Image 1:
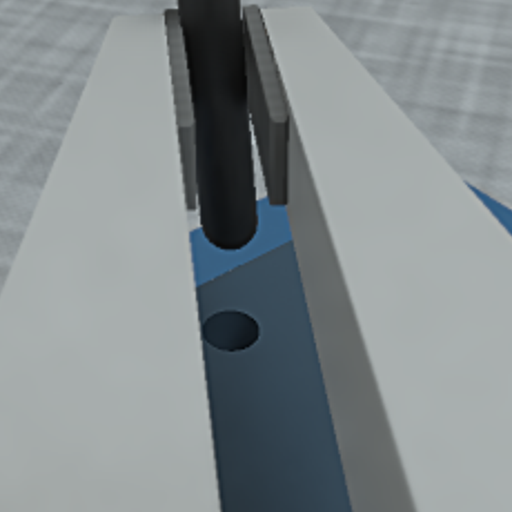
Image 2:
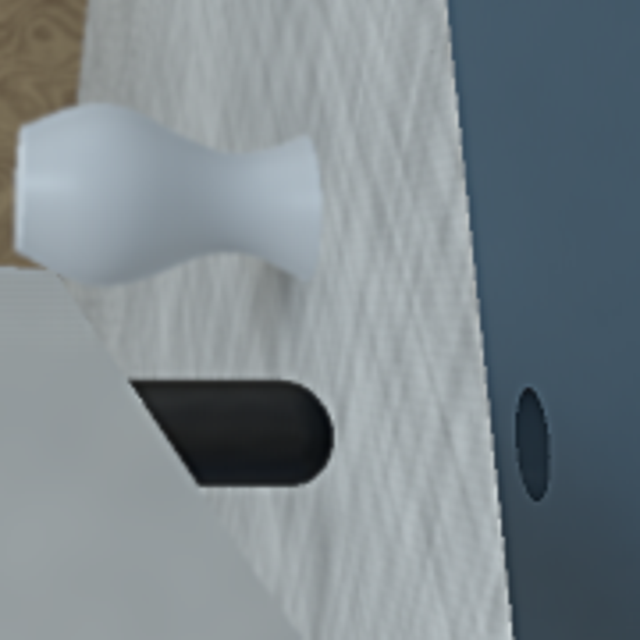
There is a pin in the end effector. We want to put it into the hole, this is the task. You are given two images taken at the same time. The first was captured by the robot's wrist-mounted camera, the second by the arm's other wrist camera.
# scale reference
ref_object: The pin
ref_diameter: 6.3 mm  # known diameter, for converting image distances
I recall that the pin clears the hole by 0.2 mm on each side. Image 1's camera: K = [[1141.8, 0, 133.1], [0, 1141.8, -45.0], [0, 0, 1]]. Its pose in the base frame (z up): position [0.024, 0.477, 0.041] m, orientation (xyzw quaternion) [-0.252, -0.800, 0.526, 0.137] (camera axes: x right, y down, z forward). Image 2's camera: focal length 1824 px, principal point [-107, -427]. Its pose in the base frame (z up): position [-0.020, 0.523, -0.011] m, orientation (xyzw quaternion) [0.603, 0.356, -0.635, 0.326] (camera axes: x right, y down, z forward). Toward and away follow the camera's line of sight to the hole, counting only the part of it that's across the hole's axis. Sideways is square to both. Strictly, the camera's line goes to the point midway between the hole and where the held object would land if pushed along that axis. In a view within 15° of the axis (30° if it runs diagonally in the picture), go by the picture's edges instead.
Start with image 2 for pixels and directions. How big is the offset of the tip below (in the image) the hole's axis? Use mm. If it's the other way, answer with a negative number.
0.1
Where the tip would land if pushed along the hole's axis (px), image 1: [232, 334]
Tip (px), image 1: [231, 243]
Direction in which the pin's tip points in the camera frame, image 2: [1.00, 0.00, -0.02]

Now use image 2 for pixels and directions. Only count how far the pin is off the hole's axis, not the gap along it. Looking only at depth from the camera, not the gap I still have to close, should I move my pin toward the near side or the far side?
Toward the far side.

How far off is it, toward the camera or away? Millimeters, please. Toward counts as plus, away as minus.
+0.6 mm
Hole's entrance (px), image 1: [230, 330]
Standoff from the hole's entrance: 12.9 mm
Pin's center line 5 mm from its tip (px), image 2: [254, 432]
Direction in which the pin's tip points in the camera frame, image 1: [0.11, 0.90, 0.41]
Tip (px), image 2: [332, 433]
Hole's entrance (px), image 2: [532, 444]
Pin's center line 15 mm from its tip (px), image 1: [220, 129]
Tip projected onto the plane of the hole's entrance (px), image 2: [535, 446]
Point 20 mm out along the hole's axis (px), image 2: [220, 422]

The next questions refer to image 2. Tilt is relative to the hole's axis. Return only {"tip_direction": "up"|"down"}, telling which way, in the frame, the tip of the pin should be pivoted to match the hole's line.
{"tip_direction": "down"}

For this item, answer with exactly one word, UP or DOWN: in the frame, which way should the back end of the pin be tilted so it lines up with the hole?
UP
